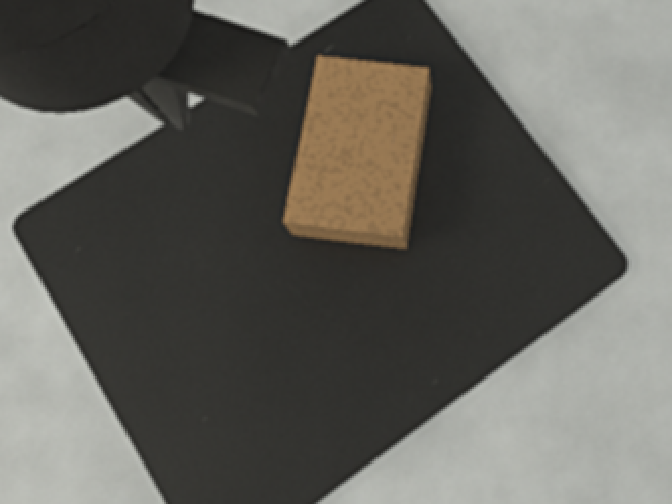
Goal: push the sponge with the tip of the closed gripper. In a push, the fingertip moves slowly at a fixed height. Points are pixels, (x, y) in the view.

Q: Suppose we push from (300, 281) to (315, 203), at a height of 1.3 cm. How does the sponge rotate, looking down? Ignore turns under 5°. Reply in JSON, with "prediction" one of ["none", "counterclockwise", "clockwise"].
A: {"prediction": "clockwise"}
